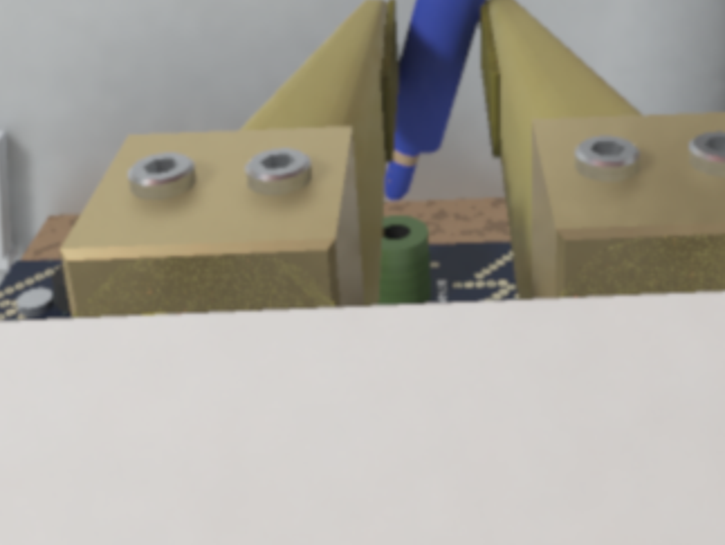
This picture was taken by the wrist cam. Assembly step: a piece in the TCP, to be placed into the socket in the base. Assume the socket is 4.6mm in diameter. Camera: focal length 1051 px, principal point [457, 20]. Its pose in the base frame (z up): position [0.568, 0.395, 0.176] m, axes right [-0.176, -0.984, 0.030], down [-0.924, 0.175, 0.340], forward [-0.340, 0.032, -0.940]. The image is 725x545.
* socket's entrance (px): [395, 232]
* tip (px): [393, 196]
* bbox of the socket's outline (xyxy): [380, 224, 410, 240]
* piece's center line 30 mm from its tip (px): [446, 14]
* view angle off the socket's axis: 58.8°
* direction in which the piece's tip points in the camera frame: [-0.26, 0.90, 0.34]
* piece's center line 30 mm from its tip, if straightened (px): [382, 6]
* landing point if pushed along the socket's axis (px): [395, 232]
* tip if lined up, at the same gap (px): [393, 196]
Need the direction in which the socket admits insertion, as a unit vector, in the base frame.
[-0.99, 0.15, 0.00]
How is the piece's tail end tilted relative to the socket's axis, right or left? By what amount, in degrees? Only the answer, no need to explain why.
right, 16.8°
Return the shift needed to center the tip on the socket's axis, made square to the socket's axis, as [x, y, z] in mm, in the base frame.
[0.0, 0.0, 0.0]
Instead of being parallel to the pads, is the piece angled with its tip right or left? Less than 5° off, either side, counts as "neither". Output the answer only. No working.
left
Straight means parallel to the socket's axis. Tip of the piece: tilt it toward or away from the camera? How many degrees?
Toward, 2.5°
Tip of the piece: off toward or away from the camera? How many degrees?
Away, 2.5°
